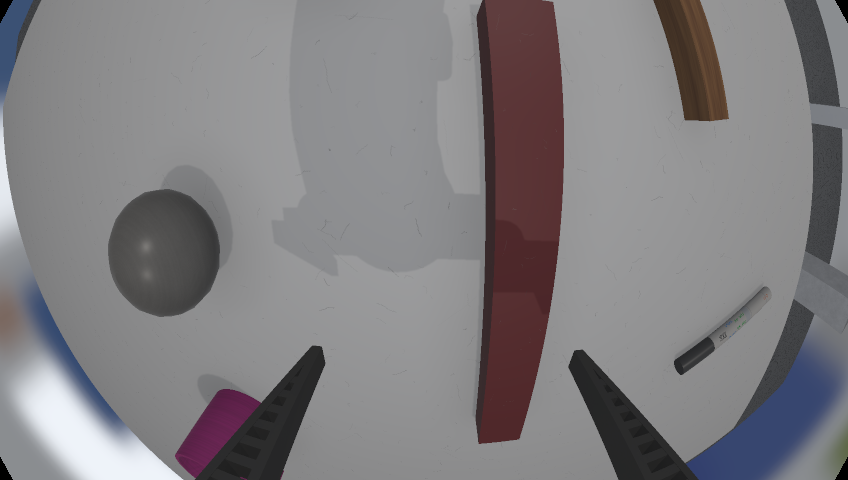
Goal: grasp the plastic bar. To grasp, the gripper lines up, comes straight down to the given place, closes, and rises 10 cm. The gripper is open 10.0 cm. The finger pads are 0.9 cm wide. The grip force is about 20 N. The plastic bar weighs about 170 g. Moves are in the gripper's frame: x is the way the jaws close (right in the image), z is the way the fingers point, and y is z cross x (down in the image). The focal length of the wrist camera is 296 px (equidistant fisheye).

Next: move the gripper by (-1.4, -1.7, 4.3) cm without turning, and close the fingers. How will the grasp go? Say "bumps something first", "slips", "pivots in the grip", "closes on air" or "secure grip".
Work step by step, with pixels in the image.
Open fingertips: (320, 268) and (522, 276)
Their height above the table: 1.3 cm
Way in: a finger hits the plastic bar at (526, 295).
Answer: bumps something first
